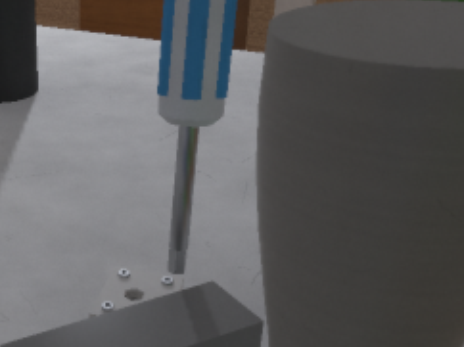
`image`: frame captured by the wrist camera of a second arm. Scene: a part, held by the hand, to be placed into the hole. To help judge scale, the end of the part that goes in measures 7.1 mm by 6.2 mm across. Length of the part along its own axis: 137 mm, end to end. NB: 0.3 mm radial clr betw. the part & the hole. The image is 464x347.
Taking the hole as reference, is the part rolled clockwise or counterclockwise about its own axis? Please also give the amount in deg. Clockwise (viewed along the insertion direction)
Unclear from this view: somewhere between 22° clockwise and 21° counterclockwise. I'd look again from closer, or from another side.
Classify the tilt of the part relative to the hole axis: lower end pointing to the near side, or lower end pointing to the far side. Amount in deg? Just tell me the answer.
Near side, 8°
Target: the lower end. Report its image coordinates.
[176, 271]
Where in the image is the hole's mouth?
[134, 294]
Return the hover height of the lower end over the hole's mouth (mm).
10.4 mm
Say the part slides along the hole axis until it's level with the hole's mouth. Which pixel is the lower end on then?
[174, 294]
